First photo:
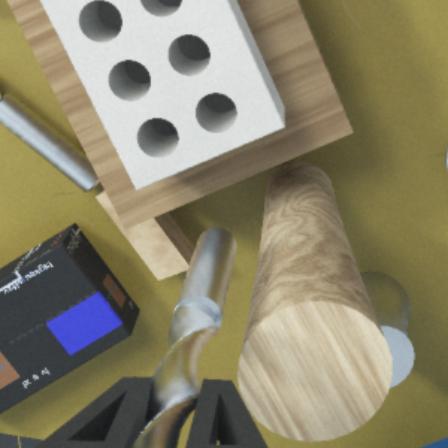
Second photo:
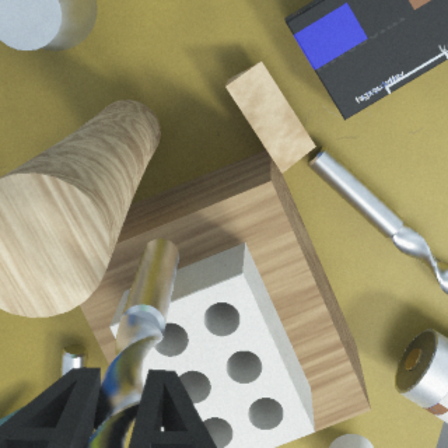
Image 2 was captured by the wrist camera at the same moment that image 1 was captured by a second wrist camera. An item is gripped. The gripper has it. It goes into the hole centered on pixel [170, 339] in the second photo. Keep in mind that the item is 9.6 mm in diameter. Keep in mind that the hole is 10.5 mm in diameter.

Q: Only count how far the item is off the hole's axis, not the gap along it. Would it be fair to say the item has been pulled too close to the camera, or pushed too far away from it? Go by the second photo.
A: pulled

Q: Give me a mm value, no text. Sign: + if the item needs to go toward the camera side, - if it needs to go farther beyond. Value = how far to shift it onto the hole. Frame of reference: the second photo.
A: -29

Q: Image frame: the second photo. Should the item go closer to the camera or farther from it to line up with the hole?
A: Farther

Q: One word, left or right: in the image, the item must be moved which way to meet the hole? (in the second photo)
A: right

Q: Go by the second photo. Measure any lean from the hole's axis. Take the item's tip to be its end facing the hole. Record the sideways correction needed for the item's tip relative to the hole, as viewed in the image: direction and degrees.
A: Right, 2°
